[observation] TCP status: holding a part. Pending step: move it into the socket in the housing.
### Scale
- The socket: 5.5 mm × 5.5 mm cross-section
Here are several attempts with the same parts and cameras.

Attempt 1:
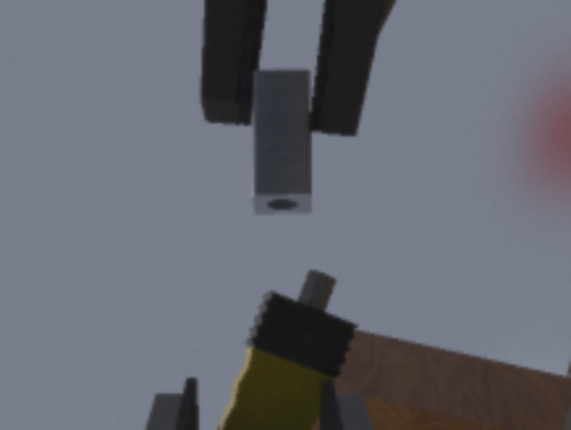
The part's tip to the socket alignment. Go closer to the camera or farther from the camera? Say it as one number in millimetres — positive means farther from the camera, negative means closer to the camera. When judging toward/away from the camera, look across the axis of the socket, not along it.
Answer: -2

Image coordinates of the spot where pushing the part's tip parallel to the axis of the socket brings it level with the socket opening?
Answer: [321, 207]

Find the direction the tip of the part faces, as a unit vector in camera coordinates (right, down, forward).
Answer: [0.35, -0.93, 0.05]

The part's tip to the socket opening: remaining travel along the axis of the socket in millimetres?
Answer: 13 mm

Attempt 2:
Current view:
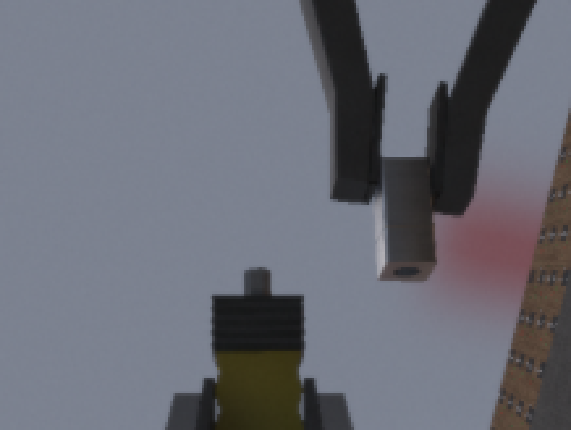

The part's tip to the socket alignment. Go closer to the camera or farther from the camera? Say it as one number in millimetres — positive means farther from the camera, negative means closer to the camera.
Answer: 19

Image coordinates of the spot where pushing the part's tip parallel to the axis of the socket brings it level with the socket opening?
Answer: [256, 243]

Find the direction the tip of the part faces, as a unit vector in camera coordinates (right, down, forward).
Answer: [-0.01, -0.96, 0.29]

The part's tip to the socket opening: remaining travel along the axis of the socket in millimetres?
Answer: 6 mm

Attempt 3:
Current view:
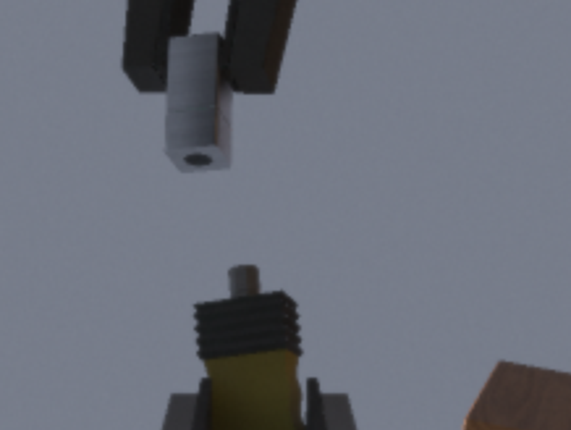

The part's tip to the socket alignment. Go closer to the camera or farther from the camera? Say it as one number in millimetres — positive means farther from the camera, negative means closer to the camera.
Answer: 3

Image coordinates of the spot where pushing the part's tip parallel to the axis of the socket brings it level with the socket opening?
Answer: [245, 155]

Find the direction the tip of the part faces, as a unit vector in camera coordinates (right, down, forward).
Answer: [-0.09, -0.98, 0.17]

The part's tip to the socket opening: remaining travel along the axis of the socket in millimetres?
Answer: 23 mm

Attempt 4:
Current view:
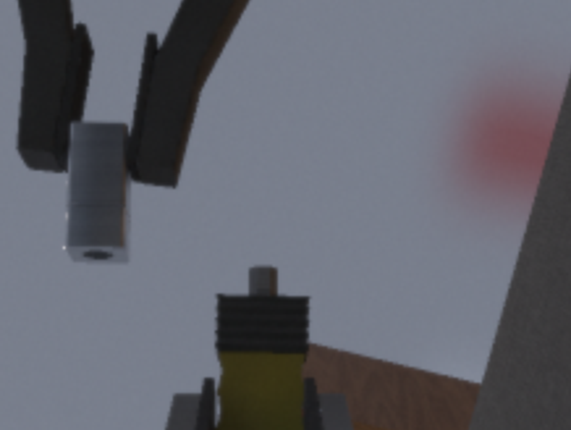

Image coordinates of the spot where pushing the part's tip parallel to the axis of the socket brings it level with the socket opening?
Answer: [263, 258]

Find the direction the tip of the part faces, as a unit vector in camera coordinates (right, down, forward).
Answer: [0.02, -0.98, 0.22]

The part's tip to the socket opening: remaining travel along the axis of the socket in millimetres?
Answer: 2 mm

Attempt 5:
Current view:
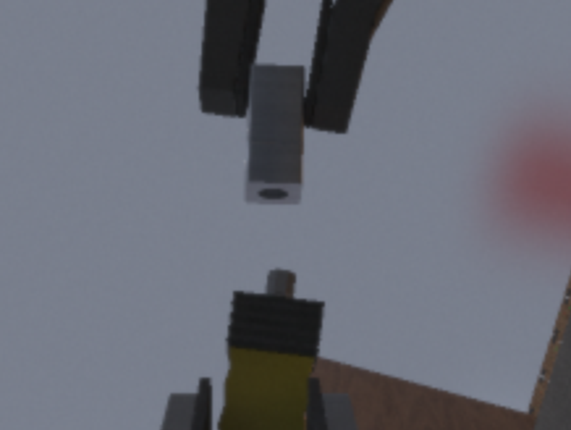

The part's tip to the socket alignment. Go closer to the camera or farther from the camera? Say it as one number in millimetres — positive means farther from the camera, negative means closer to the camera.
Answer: -4

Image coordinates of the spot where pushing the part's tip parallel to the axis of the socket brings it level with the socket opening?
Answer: [284, 201]

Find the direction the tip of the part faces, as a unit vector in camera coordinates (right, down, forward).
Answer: [0.13, -0.95, 0.29]

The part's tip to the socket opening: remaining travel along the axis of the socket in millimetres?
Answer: 15 mm

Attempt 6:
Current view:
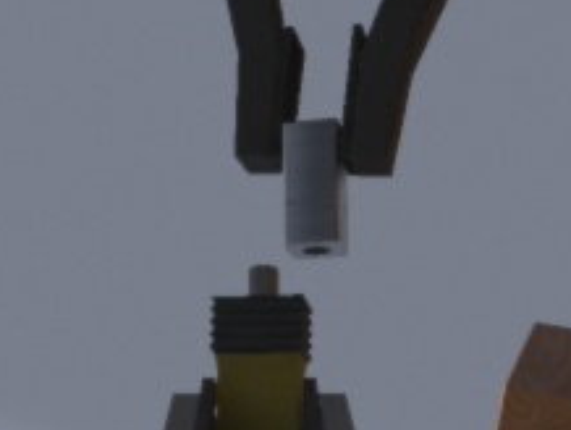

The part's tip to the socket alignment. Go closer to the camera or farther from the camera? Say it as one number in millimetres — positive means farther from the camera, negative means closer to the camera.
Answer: 1

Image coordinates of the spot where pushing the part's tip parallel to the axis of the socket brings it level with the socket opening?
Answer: [264, 249]

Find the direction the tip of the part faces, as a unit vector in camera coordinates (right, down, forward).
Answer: [0.02, -0.98, 0.20]

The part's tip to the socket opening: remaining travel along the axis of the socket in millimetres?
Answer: 4 mm

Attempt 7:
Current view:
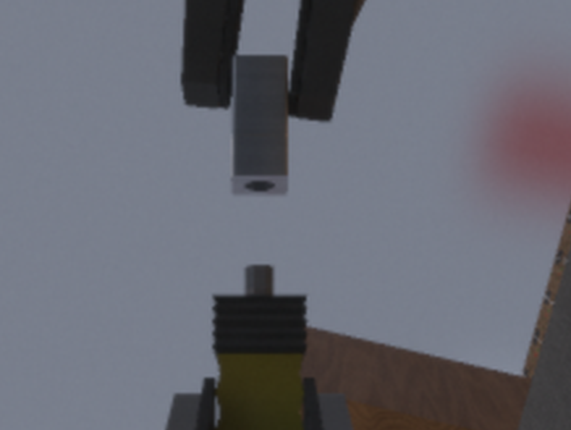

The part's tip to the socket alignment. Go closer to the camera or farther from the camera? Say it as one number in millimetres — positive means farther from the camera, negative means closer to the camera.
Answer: 0

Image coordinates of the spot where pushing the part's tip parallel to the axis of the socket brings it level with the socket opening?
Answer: [259, 185]

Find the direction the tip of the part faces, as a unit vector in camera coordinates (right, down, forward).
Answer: [0.00, -0.98, 0.18]

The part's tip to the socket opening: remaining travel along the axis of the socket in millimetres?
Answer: 16 mm

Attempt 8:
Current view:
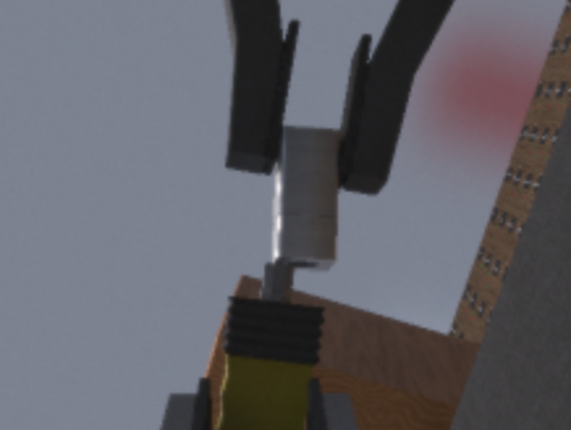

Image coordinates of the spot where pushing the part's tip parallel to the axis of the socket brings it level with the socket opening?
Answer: [279, 261]

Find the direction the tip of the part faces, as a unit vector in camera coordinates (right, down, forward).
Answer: [0.12, -0.99, -0.02]

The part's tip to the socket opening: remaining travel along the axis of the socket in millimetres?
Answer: 1 mm
